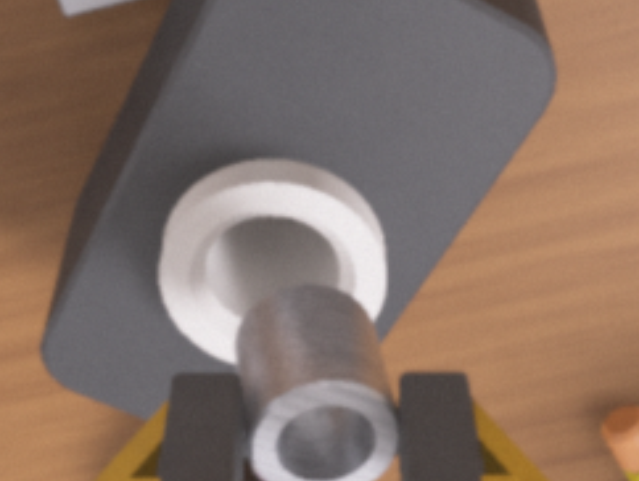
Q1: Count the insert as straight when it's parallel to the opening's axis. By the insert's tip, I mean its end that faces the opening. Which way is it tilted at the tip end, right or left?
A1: left
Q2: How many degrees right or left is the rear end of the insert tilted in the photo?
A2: 7° right.
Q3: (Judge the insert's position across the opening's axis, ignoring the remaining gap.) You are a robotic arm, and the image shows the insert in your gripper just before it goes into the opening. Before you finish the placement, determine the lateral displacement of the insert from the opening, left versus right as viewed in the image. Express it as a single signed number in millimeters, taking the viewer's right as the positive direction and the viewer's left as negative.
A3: +4.1 mm
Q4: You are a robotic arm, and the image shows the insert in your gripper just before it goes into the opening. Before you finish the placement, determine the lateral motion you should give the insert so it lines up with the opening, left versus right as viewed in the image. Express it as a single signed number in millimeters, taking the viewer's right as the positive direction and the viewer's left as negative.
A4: -4.1 mm
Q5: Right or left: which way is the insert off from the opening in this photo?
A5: It's off to the right.
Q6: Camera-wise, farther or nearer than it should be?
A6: Nearer
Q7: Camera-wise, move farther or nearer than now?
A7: Farther
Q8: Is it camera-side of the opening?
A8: Yes.
